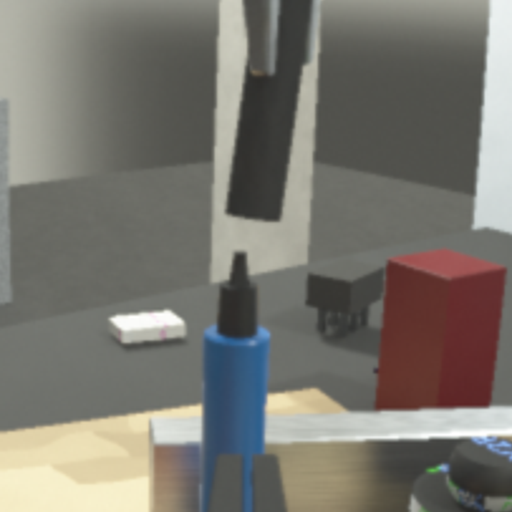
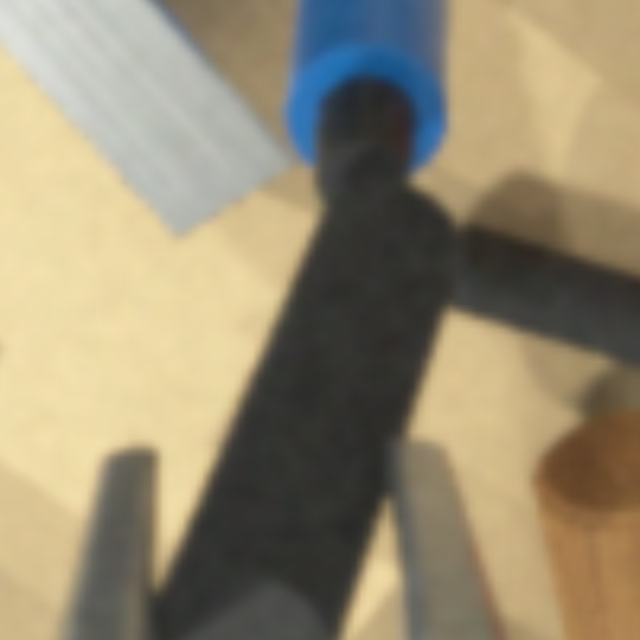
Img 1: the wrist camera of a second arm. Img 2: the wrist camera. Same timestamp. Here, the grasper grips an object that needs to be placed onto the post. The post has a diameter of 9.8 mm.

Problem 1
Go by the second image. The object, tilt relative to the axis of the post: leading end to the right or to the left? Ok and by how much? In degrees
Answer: 10 degrees right
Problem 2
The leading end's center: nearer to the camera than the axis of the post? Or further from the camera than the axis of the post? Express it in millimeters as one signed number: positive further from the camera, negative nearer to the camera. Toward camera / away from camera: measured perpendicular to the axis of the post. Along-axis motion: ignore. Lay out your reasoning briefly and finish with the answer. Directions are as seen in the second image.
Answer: The second image: leading end at (389, 243), post at (360, 228)
The first image: leading end at (252, 217), post at (240, 251)
Let g be the gap along the axis, d the offset away from the second image's camera, and s the offset to the right in the second image
s ≈ 2.6 mm
In the second image it looks 1.1 mm out along the axis: 0.53 g + 0.85 d - 0.01 s = 1.1
In the first image it looks 7.7 mm out along the axis: 0.97 g + 0.12 d - 0.21 s = 7.7
Solving: g = 9.0 mm, d = -4.3 mm
Answer: -4.3
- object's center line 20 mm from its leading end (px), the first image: (265, 129)
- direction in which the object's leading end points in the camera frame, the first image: [-0.14, 0.97, 0.17]
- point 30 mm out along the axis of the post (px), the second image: (347, 434)
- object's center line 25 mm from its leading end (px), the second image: (326, 410)
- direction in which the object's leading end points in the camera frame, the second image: [0.24, -0.51, 0.83]
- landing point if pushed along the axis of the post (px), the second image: (391, 187)
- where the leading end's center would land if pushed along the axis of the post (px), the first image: (251, 257)
